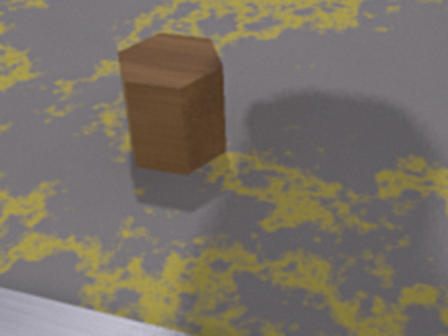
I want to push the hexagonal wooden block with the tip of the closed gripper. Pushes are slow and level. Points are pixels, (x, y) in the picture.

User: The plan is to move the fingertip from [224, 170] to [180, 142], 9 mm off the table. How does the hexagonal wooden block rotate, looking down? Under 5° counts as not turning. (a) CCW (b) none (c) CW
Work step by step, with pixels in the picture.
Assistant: In the picture, it goes mostly left.
The center of mass is at [173, 103]. Projected to the push's height, it's at [175, 124].
The push's line passes below the center of mass.
Pushing left, below the center of mass, turns it clockwise.
Answer: c
